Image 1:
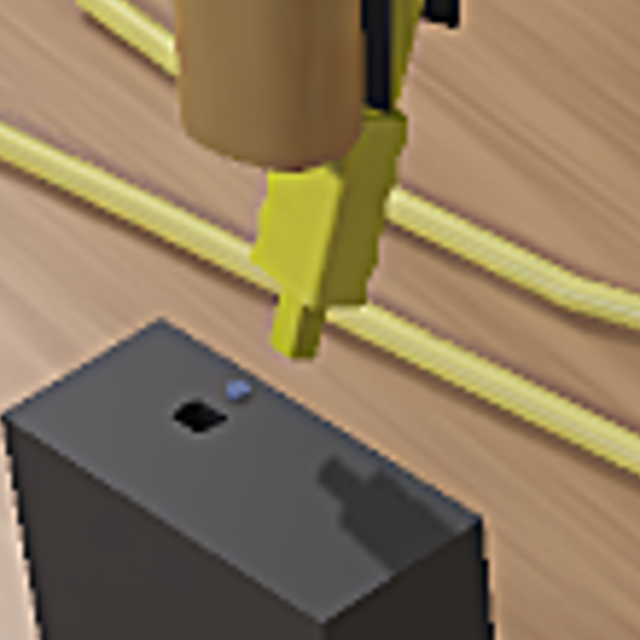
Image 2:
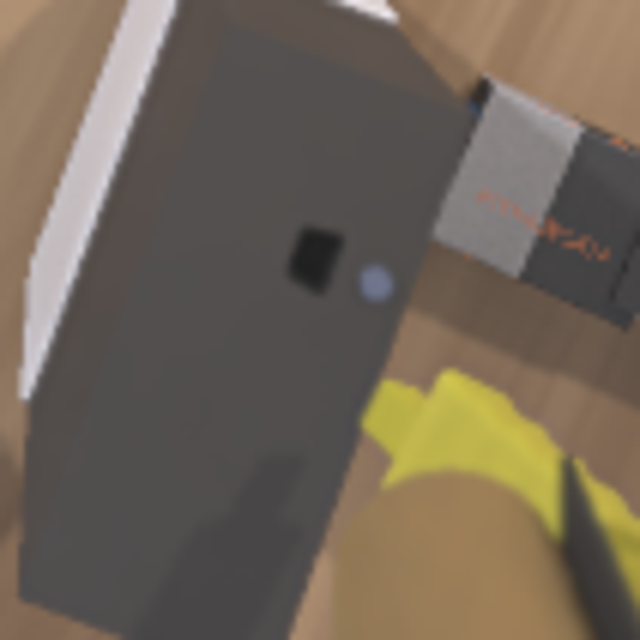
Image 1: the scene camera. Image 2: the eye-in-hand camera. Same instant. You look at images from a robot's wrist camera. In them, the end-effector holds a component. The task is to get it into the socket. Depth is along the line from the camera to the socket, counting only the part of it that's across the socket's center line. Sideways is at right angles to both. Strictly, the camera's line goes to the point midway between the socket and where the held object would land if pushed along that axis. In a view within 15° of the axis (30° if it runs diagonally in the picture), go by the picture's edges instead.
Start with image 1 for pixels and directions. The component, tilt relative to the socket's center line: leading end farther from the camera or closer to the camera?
closer
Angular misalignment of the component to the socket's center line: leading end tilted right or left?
left
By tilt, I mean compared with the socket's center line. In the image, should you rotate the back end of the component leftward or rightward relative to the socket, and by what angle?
Leftward, 19°
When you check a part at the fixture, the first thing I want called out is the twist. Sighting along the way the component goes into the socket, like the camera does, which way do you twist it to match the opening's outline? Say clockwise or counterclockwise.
counterclockwise
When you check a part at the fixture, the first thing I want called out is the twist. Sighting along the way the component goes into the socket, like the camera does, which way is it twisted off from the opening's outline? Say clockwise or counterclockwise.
clockwise
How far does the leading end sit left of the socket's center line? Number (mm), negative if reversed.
-8.2
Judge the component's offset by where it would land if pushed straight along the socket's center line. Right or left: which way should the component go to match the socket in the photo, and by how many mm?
Left, 8.2 mm
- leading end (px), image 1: [291, 350]
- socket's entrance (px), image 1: [198, 417]
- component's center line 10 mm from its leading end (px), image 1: [317, 240]
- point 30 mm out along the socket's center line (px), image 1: [157, 121]
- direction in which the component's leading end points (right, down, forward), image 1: [-0.27, 0.86, 0.44]
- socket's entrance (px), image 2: [314, 259]
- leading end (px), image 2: [387, 408]
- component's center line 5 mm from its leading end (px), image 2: [429, 449]
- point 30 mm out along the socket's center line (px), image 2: [384, 434]
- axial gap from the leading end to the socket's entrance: 6.4 mm
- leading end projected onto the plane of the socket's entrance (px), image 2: [372, 372]
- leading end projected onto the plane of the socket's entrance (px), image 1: [298, 410]
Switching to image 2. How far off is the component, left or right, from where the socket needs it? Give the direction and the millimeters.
0.7 mm right
